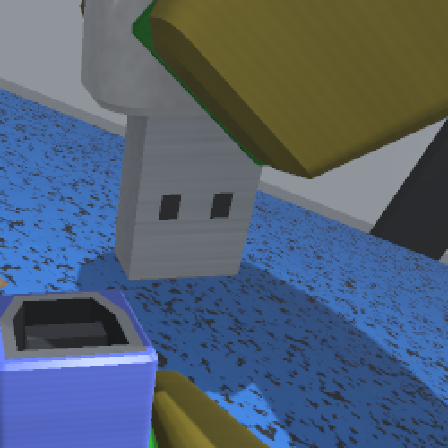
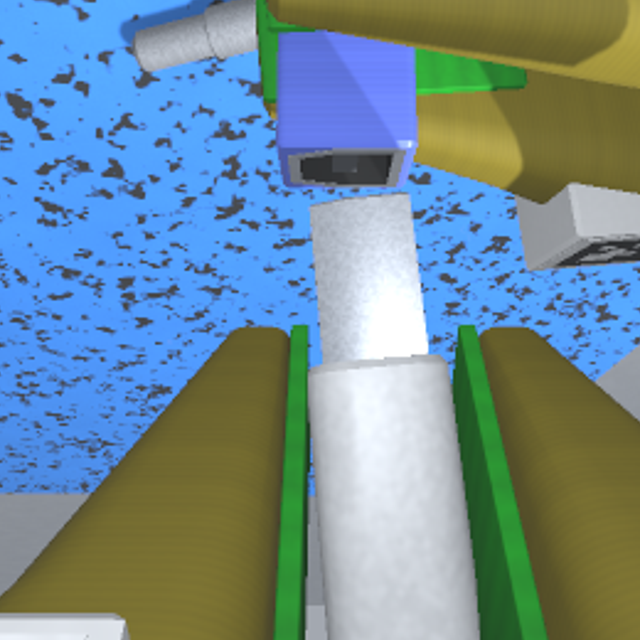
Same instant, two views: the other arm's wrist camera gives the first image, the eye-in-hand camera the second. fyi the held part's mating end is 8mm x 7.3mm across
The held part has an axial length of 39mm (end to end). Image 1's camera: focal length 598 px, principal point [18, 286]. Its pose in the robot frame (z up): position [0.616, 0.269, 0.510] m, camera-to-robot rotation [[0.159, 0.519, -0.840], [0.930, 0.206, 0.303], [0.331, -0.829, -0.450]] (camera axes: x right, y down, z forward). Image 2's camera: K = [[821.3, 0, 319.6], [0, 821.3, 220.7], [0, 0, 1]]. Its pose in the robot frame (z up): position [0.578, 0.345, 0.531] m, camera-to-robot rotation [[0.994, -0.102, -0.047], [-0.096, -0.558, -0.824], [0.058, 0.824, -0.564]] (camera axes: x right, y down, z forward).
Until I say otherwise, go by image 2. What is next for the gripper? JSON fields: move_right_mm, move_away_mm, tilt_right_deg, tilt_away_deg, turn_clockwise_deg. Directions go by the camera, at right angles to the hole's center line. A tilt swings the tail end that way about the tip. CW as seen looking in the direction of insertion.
{"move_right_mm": -0.9, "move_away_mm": 7.6, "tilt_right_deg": -5, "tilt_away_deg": 0, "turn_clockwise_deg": 0}
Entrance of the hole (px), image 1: [65, 322]
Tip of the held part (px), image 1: [167, 255]
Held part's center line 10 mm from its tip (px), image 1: [187, 125]
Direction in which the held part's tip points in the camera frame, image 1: [0.00, 0.85, 0.53]
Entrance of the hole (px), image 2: [345, 169]
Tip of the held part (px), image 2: [356, 209]
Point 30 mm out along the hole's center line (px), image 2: [347, 533]
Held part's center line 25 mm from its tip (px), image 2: [392, 556]
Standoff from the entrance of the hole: 0.58 cm
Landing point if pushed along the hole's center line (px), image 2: [356, 139]
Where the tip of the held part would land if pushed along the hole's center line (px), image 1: [160, 321]

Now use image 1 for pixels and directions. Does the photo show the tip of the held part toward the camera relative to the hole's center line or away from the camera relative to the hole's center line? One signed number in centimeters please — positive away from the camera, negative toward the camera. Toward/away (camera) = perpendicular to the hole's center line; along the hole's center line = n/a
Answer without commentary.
0.14
